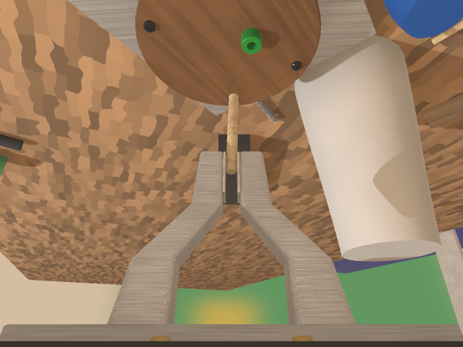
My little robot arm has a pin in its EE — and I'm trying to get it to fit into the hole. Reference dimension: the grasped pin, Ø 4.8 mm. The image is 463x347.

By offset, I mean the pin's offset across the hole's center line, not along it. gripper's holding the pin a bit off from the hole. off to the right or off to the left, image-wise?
to the left

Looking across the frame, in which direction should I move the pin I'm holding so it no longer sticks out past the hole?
To the right.

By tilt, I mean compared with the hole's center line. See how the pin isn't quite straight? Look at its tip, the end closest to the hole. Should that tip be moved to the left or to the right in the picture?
Left
